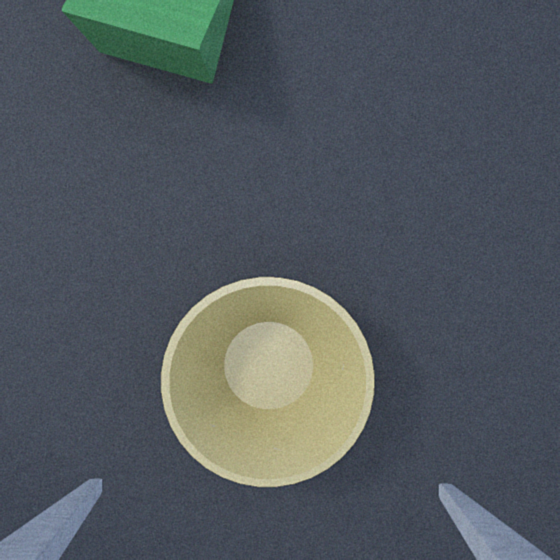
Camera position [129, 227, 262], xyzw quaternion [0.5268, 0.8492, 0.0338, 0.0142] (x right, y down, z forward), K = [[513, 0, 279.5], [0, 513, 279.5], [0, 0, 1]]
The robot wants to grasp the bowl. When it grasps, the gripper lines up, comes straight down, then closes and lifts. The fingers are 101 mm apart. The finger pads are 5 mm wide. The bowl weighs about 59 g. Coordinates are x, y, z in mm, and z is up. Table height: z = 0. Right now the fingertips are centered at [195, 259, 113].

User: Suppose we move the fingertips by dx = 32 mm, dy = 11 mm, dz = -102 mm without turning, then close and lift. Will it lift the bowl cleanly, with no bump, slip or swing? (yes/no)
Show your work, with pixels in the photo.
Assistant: Open fingertips: [162, 454] and [364, 457]
Their height above the table: 12 mm
Way in: clear.
The fingers overlap it by 25 mm from their tips.
They only catch its edge, so the first finger pushes it aside.
Answer: no
